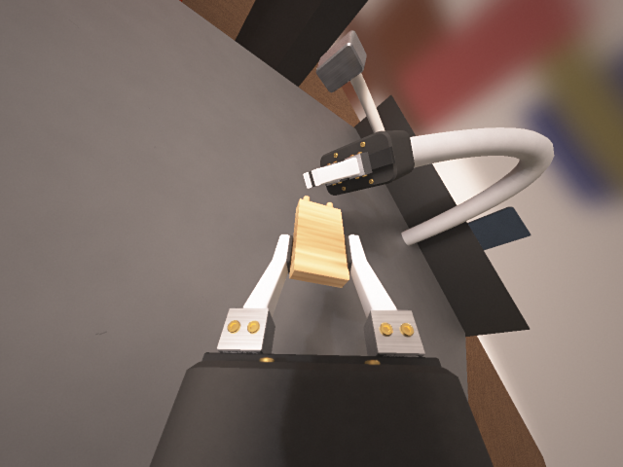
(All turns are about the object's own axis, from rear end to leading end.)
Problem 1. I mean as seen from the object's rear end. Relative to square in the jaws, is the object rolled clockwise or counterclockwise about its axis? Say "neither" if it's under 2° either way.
Clockwise
